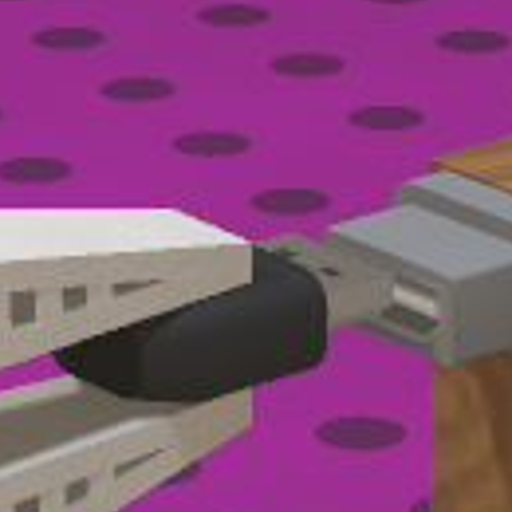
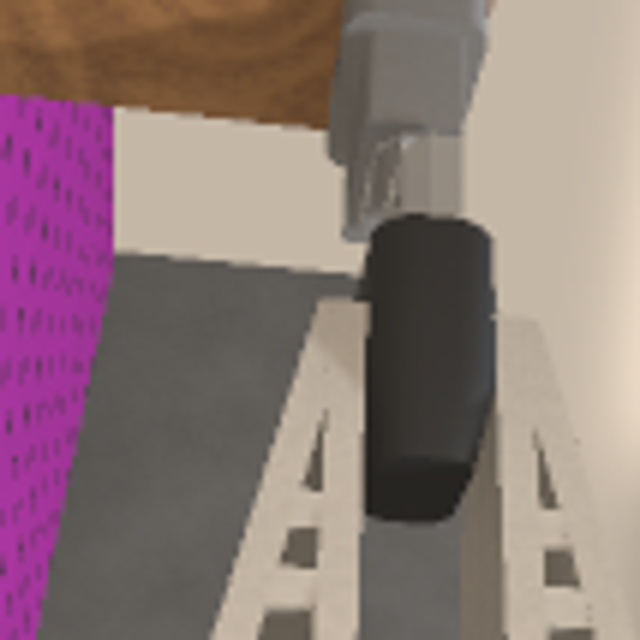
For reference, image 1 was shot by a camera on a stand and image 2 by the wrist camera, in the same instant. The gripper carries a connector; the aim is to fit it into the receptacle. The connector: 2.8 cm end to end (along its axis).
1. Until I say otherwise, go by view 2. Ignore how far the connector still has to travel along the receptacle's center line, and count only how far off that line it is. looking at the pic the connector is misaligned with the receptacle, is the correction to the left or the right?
to the left

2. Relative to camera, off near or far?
Near

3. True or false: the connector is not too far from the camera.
True

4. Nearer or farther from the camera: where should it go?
farther
